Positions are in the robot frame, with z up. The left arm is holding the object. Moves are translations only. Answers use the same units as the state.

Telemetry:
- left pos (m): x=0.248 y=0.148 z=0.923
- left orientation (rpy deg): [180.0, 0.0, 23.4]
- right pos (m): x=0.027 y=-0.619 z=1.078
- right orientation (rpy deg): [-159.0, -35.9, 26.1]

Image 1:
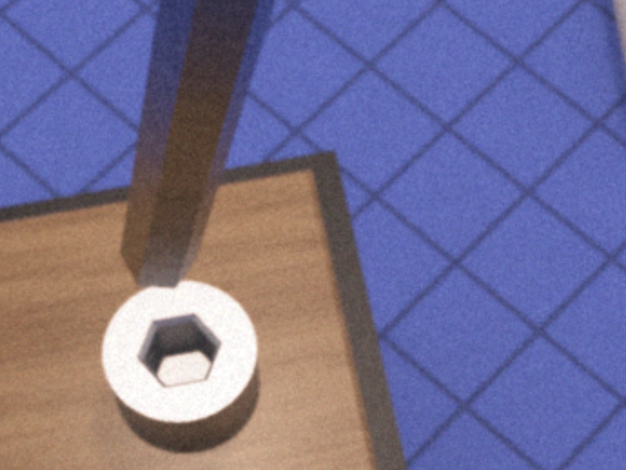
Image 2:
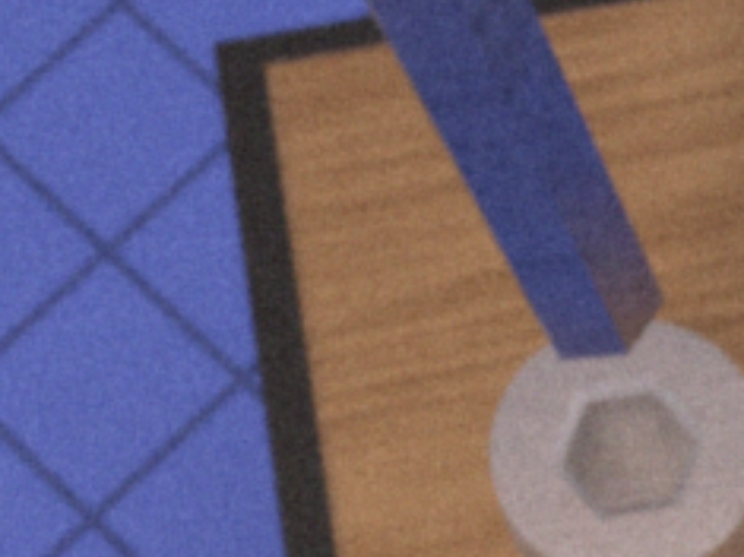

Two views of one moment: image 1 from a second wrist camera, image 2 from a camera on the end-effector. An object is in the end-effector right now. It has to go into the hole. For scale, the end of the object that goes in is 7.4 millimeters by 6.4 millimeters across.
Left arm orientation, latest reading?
[180.0, 0.0, 23.4]

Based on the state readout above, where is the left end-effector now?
x=0.248 y=0.148 z=0.923
